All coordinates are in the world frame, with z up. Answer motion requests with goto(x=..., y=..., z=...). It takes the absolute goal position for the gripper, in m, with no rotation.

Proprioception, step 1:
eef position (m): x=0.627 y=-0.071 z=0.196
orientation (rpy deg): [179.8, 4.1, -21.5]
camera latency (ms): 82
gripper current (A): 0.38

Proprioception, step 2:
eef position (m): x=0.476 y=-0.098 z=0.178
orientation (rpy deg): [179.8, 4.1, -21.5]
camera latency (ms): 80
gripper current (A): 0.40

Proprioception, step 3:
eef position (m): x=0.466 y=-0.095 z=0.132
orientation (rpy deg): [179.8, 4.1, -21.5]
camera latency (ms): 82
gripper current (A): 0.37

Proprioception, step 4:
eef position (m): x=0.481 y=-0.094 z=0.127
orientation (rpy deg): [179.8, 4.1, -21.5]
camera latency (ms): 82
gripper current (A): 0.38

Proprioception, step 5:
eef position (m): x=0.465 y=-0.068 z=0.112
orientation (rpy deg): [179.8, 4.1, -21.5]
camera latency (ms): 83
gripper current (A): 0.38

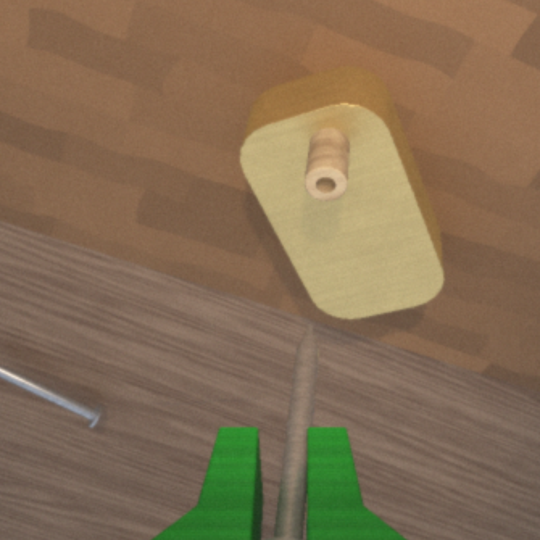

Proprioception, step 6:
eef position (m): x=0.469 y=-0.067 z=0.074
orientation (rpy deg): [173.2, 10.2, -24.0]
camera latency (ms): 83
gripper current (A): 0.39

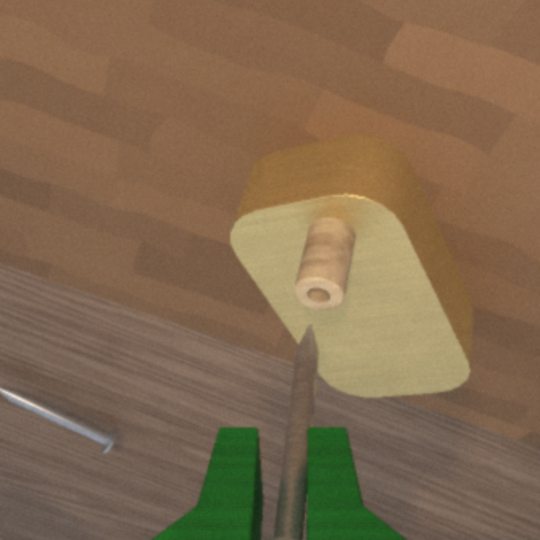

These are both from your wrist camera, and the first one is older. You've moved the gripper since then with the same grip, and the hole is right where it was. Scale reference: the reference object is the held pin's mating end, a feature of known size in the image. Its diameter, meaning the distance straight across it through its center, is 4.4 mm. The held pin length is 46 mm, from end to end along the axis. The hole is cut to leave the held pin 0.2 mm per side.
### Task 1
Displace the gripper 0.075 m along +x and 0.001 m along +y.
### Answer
goto(x=0.544, y=-0.066, z=0.074)
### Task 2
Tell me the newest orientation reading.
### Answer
[173.2, 10.2, -24.0]
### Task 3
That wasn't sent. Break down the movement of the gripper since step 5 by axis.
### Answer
x=0.004 y=0.001 z=-0.038
